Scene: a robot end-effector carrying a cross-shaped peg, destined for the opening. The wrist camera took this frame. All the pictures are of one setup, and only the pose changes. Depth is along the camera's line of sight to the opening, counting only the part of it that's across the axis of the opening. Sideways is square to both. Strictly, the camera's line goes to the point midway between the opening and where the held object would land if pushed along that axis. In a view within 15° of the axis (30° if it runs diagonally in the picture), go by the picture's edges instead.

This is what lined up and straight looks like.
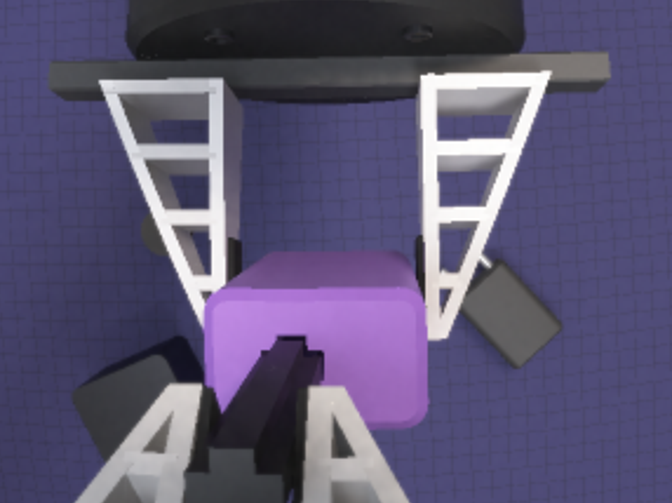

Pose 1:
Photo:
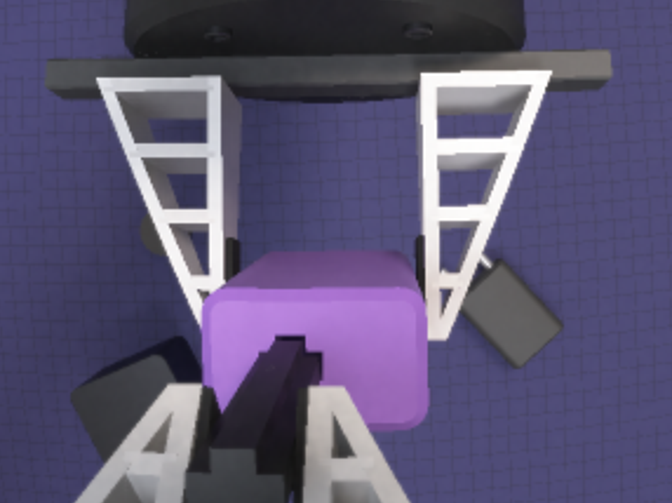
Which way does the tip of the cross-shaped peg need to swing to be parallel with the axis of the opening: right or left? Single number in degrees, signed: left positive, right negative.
0
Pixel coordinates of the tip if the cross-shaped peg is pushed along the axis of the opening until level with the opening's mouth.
(289, 367)

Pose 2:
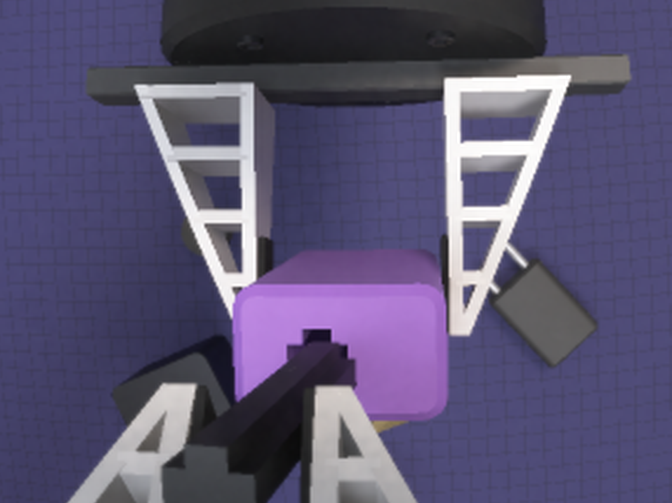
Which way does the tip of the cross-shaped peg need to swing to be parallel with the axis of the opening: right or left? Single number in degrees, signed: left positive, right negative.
6
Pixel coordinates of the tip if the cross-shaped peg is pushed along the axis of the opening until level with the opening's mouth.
(332, 358)

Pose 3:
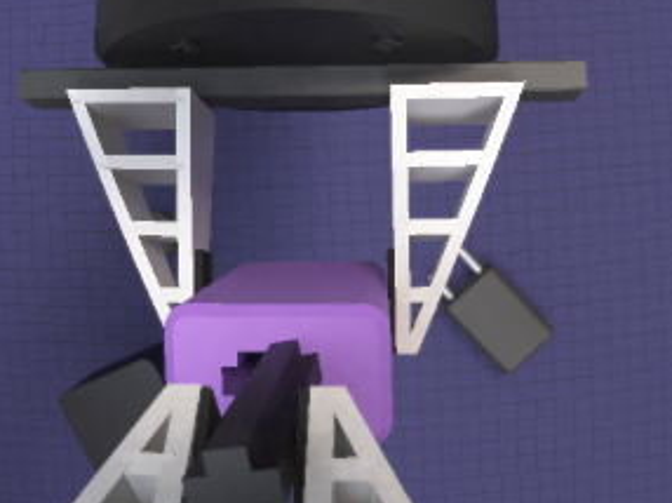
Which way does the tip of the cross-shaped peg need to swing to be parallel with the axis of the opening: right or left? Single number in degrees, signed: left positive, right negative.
0
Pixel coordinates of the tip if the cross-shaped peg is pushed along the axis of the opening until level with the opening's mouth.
(290, 369)

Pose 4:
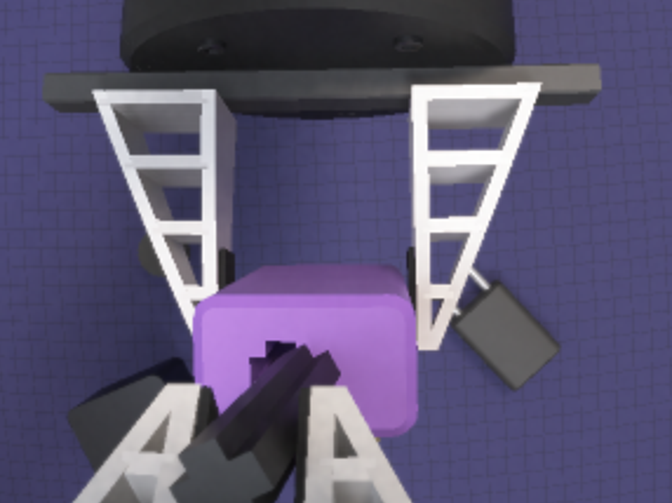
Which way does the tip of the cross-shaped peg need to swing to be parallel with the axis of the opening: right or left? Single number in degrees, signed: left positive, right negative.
4
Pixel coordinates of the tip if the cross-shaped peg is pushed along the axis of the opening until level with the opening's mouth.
(309, 371)

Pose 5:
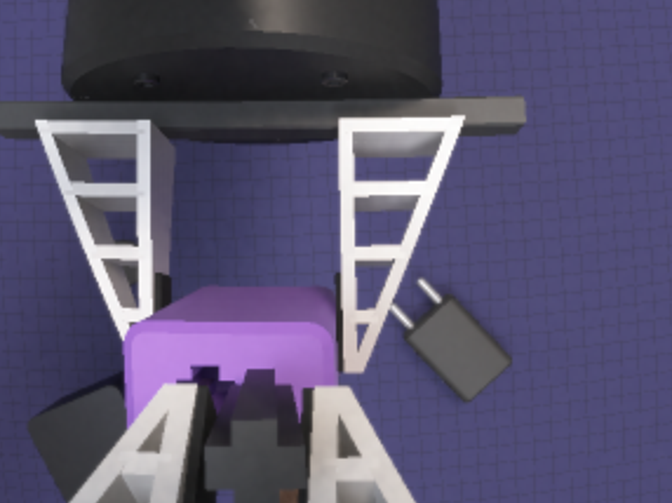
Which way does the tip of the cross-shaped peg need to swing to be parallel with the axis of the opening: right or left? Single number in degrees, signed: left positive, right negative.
-5
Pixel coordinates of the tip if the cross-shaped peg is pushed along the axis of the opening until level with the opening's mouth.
(267, 385)

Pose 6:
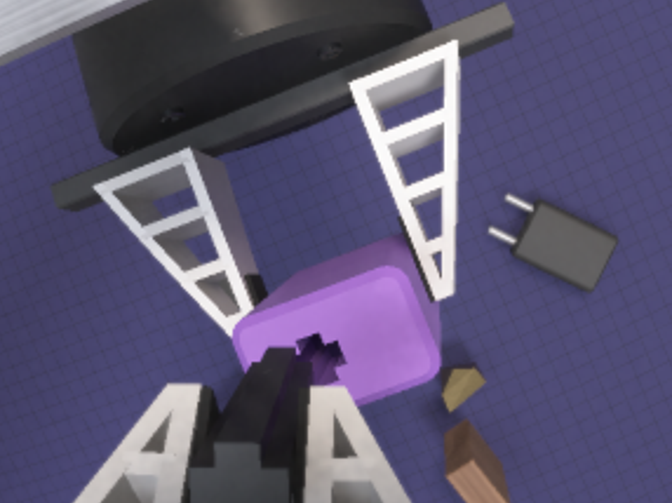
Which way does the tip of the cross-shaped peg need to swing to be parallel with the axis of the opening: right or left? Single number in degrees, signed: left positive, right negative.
-3
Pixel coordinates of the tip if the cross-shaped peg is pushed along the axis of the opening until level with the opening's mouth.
(308, 338)

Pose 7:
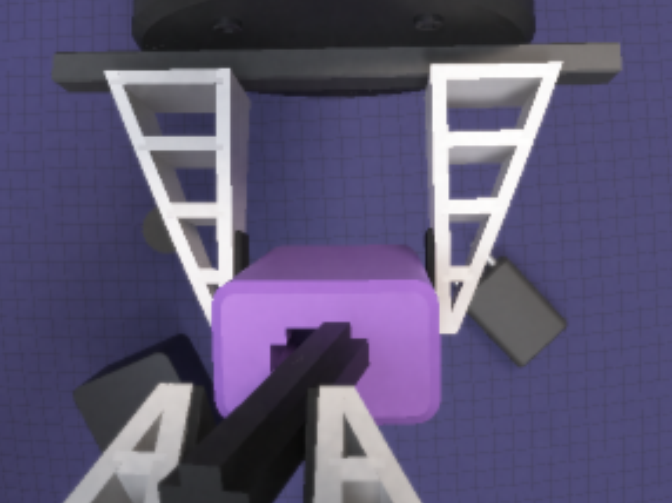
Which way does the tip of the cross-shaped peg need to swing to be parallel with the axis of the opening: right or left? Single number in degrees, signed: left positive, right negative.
11
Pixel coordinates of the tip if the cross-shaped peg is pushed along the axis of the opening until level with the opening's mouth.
(339, 349)
